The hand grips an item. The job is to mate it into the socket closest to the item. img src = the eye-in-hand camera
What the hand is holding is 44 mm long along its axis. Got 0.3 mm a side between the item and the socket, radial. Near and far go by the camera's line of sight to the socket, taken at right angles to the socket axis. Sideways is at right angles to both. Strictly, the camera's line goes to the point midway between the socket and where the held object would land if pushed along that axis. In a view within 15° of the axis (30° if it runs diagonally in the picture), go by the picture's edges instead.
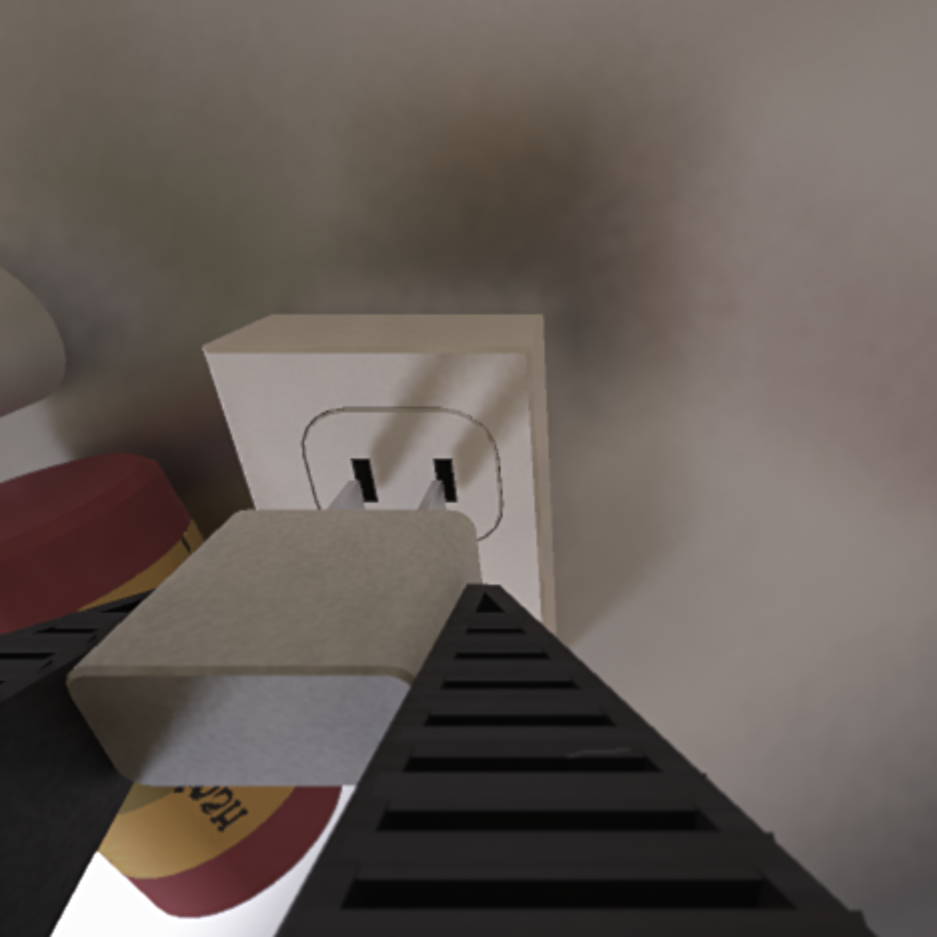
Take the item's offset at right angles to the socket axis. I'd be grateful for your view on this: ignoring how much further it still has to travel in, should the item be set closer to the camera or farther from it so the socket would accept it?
closer
